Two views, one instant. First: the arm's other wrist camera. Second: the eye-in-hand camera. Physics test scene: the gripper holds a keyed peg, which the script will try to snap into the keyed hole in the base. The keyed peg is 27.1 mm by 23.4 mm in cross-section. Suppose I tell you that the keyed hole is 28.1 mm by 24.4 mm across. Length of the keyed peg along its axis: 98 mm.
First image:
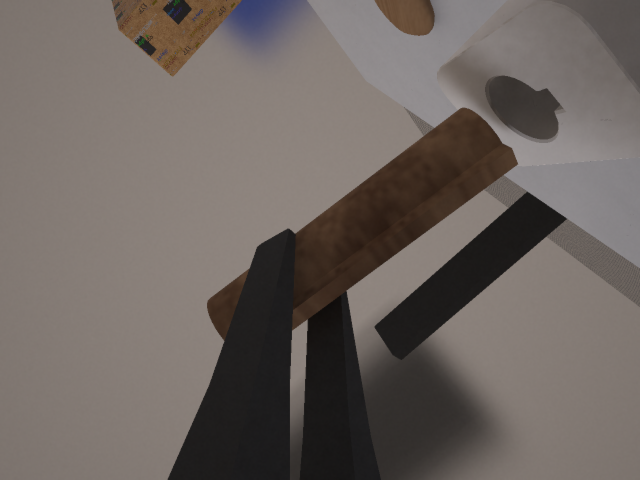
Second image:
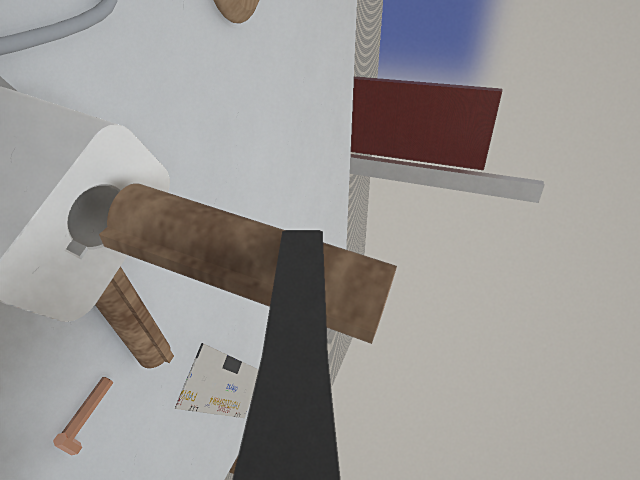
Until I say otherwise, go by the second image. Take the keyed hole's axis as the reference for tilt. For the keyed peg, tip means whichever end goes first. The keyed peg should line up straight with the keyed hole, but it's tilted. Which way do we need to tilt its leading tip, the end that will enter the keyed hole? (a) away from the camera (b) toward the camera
a
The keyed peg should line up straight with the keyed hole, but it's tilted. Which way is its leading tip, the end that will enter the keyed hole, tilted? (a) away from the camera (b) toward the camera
b
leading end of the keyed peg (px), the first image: (482, 139)
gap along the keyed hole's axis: 11.4 mm
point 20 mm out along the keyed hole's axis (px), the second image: (138, 234)
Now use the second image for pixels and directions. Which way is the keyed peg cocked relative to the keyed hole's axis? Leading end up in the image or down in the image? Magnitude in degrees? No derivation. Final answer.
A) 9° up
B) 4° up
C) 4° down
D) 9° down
C
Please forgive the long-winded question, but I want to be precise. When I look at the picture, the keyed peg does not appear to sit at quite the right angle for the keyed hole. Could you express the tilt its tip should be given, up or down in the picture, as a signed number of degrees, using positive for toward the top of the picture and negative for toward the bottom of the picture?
+4°
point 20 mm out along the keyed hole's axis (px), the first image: (471, 158)
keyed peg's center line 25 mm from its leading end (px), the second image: (189, 233)
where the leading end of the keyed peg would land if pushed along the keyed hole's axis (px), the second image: (109, 204)
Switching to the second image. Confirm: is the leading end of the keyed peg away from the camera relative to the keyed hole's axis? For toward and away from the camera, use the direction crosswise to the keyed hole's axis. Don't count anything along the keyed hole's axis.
yes
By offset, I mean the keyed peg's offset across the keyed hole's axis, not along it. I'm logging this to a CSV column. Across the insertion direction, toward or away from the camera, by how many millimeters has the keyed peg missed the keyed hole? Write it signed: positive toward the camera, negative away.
-1.2
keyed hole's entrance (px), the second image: (99, 217)
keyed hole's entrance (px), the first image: (520, 110)
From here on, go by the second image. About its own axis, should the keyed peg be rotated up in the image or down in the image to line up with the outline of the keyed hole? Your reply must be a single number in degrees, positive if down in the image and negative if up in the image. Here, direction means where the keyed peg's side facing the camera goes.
24
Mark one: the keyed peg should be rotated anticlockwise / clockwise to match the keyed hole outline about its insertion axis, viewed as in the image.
anticlockwise
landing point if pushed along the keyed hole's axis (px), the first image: (509, 113)
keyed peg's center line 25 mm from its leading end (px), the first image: (415, 189)
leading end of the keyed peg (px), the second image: (130, 213)
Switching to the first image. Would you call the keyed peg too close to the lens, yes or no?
No
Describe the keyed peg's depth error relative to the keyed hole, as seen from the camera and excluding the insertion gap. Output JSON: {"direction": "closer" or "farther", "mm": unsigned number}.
{"direction": "farther", "mm": 5.6}
